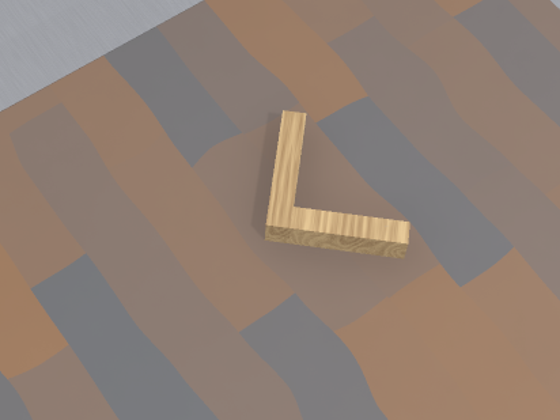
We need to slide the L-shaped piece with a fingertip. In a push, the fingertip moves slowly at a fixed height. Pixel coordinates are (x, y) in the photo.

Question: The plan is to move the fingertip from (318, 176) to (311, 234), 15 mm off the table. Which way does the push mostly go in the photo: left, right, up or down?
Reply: down

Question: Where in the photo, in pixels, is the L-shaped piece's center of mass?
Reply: (314, 201)

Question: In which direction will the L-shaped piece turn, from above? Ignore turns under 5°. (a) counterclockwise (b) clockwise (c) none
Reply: c
